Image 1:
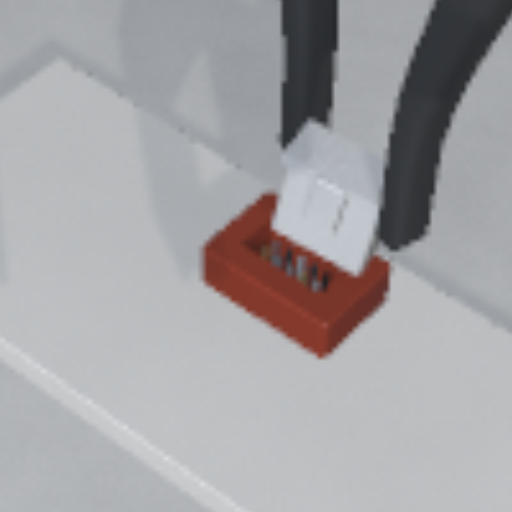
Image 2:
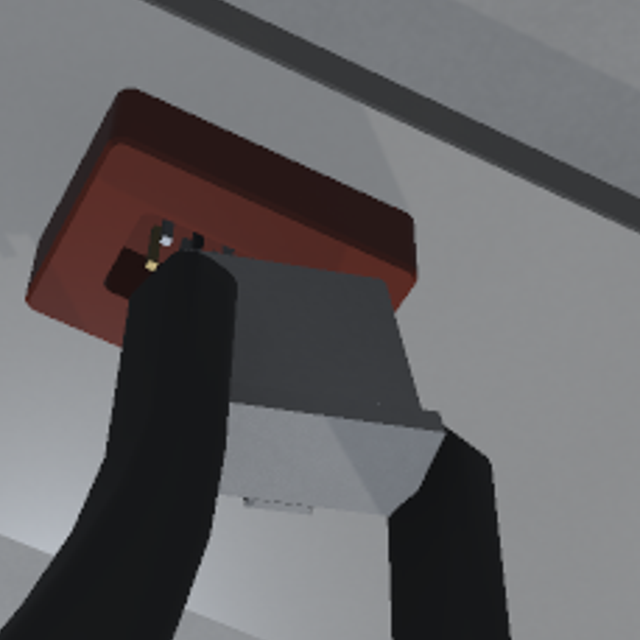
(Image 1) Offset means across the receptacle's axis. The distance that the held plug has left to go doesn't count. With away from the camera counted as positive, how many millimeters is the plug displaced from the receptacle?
1 mm

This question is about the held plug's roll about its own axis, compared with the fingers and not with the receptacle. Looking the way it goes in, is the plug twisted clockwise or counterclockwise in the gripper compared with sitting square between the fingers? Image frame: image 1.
It's twisted counterclockwise in the gripper.

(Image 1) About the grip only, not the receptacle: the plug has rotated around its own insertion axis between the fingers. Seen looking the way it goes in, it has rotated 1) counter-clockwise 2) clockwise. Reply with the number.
1

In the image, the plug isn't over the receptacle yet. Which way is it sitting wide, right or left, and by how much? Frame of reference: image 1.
Right, 4 mm

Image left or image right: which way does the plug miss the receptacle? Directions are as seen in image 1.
Image right

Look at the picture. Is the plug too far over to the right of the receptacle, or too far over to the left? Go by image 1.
right

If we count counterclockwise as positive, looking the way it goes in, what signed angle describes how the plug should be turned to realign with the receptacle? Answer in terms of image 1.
-11.0°

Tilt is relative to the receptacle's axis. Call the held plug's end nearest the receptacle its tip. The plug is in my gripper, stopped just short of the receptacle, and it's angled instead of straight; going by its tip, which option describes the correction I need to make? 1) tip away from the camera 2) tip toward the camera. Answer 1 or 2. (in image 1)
2

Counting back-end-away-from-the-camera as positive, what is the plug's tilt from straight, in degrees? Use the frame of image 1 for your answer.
-5.4 degrees

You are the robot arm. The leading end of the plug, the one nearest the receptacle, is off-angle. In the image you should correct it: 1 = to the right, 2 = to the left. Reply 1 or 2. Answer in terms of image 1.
1

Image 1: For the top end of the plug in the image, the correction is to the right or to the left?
left
